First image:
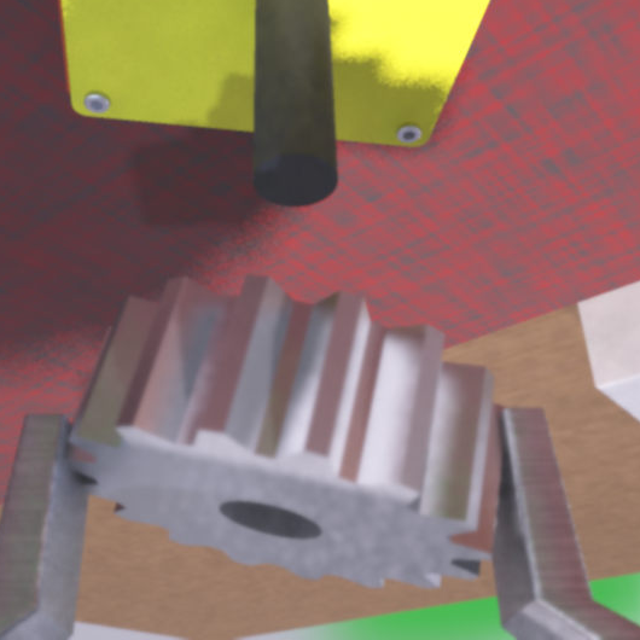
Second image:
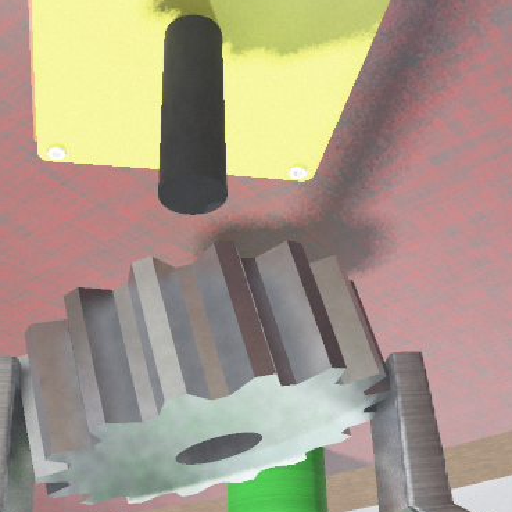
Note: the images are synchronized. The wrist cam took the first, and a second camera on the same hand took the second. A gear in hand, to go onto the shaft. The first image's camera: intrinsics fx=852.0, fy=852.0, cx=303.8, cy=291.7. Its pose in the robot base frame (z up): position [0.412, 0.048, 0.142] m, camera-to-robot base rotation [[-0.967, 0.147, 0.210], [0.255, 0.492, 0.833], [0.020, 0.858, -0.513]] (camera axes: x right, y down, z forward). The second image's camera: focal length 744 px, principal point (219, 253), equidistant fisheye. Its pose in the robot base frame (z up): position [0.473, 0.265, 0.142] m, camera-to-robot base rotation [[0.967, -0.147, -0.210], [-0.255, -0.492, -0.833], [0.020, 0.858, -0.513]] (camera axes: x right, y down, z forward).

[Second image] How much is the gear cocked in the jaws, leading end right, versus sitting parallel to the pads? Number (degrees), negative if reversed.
-14
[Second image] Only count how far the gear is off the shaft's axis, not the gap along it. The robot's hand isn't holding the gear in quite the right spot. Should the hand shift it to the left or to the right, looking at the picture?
It should shift it to the right.
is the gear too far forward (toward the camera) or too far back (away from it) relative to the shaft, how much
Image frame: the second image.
too far forward, 6 mm
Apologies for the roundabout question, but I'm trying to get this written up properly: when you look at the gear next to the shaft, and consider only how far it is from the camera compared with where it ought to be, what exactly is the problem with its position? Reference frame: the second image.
It's too close to the camera
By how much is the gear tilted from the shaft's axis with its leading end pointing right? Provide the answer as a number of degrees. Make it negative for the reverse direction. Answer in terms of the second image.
-14
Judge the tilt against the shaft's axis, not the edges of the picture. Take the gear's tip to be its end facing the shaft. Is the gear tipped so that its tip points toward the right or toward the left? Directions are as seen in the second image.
Its tip points toward the left.
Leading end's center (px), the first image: (302, 386)
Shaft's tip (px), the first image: (295, 181)
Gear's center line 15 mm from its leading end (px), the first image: (278, 485)
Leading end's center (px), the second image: (188, 337)
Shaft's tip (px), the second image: (192, 195)
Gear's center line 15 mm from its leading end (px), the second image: (211, 420)
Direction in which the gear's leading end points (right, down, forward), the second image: [-0.26, -0.83, 0.49]
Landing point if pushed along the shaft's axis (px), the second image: (188, 178)
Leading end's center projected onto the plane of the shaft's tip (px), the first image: (299, 203)
